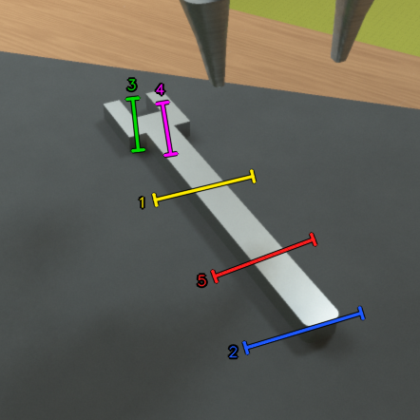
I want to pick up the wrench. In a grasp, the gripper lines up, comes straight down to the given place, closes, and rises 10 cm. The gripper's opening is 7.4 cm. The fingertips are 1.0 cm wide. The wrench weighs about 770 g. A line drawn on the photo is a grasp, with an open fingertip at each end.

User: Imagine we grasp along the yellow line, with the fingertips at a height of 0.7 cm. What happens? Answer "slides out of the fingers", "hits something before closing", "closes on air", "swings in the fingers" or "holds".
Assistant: holds
